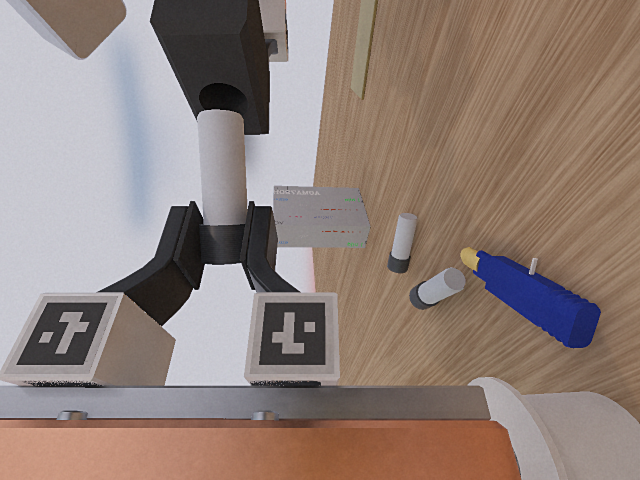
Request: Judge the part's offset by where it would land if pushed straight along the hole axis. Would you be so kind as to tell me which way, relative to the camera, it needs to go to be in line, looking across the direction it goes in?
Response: Away from the camera

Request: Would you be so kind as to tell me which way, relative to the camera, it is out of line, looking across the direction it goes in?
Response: Toward the camera

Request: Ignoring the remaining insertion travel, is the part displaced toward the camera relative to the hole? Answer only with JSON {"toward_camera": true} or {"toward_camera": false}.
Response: {"toward_camera": true}

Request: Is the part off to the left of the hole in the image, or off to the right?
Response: It's off to the left.

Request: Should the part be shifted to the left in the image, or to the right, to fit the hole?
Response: It should be shifted to the right.

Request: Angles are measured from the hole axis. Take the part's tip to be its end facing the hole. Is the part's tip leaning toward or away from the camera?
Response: It's leaning toward the camera.

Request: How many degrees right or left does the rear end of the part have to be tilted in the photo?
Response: 8° left.

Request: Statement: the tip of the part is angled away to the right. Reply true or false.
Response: false

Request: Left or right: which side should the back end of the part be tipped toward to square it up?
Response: Left
